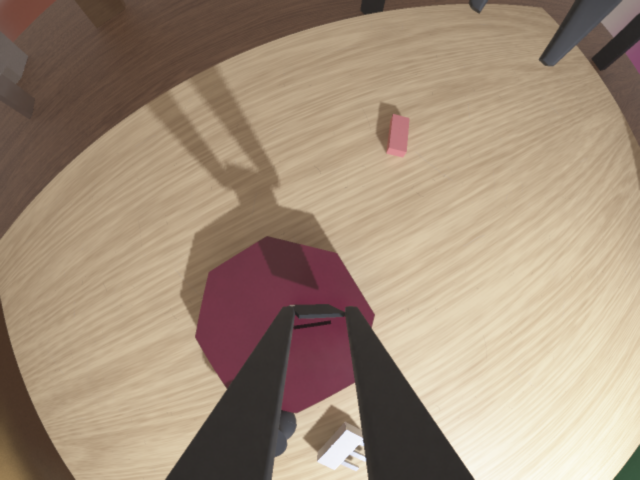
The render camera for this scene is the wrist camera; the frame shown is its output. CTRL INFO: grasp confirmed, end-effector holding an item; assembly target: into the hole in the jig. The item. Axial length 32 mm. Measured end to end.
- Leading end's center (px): [308, 306]
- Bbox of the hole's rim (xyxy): [292, 320, 331, 329]
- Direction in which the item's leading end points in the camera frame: [-0.25, 0.08, 0.96]
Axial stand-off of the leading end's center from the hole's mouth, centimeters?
Hard to tell from nearly end-on: probably 0.40 to 2.30 cm. A side view would help.
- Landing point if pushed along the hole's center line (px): [309, 304]
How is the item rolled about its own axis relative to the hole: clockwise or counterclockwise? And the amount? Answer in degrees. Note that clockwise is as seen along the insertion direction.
8.8 deg clockwise
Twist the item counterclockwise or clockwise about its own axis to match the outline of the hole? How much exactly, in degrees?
8.8 deg counterclockwise
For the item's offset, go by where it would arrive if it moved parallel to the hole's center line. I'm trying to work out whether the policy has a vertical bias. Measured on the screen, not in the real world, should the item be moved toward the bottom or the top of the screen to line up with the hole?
Bottom
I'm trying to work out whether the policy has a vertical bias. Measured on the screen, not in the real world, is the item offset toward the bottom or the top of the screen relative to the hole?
Top
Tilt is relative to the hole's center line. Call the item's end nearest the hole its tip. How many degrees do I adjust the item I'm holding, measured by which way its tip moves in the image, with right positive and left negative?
14.6°
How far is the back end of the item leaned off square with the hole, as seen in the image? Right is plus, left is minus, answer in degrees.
14.6°
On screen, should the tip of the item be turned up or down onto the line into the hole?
down
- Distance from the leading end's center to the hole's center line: 1.33 cm
